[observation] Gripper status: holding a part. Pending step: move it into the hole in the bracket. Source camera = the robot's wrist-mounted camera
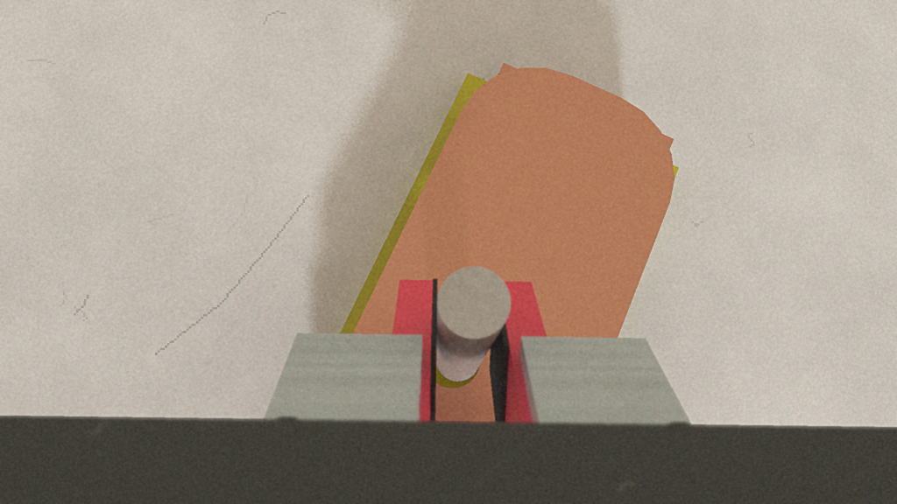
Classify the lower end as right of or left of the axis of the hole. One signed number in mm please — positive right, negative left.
0.8

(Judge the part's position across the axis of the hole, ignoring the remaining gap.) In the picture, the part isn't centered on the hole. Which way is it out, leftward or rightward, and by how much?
Rightward, 0.8 mm

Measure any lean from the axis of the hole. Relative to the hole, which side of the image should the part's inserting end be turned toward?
Left

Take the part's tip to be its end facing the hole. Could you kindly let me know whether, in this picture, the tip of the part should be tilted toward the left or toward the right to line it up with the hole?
The tip should be tilted toward the left.

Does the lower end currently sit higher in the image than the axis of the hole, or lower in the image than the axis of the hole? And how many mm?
0.3 mm lower
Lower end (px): (457, 359)
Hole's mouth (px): (452, 359)
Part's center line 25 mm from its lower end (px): (462, 343)
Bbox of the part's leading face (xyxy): [436, 337, 479, 381]
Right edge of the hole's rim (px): (480, 359)
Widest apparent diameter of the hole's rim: 57 px
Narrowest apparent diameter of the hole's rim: 55 px
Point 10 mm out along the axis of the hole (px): (456, 353)

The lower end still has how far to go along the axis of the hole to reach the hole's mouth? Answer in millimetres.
Can't tell exactly from nearly end-on: about 0 to 9 mm. A side view would help.
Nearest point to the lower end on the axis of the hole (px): (453, 358)
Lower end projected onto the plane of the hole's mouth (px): (456, 361)
